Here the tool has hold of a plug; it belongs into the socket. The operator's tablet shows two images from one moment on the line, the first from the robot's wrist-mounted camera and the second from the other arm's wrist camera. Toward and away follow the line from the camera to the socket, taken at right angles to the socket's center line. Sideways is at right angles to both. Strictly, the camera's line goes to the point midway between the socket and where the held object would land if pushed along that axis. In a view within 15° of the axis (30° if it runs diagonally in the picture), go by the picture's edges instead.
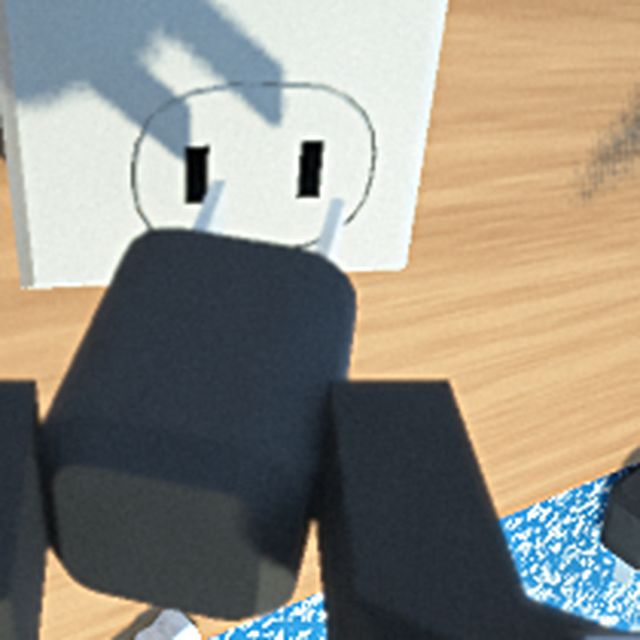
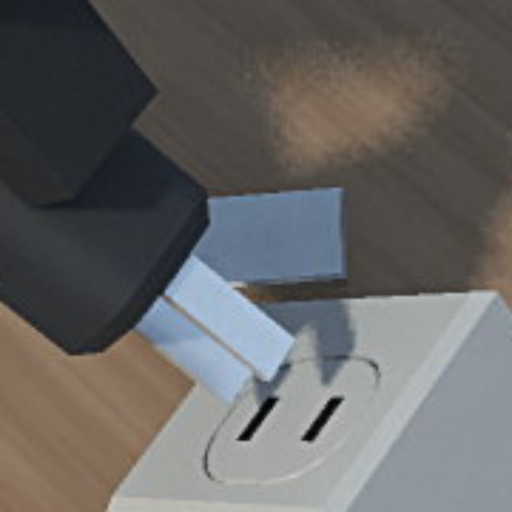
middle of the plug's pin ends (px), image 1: (277, 211)
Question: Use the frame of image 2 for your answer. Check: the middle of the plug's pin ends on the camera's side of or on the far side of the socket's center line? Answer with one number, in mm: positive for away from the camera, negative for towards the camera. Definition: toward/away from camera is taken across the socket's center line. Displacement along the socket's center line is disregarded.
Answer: -1.4
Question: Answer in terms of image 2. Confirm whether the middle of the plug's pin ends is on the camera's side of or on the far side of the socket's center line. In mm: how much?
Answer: camera's side, 1.4 mm
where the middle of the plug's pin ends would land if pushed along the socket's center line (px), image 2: (298, 418)
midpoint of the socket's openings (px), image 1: (253, 172)
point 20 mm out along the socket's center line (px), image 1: (278, 283)
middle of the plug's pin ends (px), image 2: (262, 375)
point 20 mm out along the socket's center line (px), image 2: (194, 303)
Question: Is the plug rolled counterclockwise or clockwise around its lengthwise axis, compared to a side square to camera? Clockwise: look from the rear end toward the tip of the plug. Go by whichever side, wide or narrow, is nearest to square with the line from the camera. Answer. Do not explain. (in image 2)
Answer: counterclockwise
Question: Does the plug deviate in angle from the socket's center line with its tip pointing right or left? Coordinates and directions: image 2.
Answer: right
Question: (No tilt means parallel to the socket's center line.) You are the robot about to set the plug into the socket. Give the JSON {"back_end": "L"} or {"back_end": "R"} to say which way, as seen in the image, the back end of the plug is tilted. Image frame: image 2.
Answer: {"back_end": "L"}
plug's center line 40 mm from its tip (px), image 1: (179, 485)
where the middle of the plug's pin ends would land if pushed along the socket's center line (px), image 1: (268, 171)
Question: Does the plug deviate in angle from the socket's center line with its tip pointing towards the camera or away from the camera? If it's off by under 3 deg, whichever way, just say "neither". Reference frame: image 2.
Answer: towards
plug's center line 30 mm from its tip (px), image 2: (65, 215)
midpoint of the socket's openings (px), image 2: (289, 419)
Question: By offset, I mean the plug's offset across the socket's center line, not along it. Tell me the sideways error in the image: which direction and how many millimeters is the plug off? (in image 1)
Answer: Right, 1.6 mm
